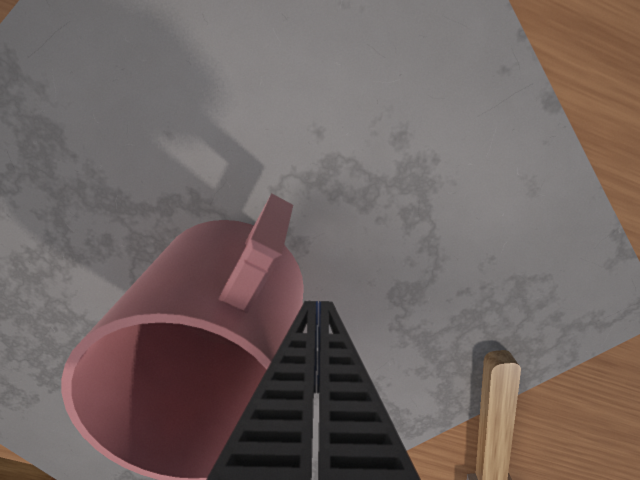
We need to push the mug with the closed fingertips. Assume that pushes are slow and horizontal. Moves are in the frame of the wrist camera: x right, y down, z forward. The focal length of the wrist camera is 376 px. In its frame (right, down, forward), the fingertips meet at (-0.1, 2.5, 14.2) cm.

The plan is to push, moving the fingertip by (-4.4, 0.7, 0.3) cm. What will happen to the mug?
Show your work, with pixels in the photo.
The push goes from (318, 305) to (205, 321).
In the photo, it goes mostly left.
The center of mass is at (219, 317). Projected to the push's height, it's at (197, 368).
The push's line passes above the center of mass.
Pushing left, above the center of mass, turns it counterclockwise.
Answer: It slides, and turns counterclockwise by about 20° (seen from above).

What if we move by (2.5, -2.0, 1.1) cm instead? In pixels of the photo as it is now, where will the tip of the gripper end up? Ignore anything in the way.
(378, 251)

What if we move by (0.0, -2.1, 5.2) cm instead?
(318, 247)

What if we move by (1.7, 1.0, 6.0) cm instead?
(351, 305)

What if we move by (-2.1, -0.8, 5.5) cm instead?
(277, 272)

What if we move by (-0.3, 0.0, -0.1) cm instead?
(310, 306)

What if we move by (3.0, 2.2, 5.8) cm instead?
(375, 327)

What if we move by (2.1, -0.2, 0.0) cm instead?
(373, 301)
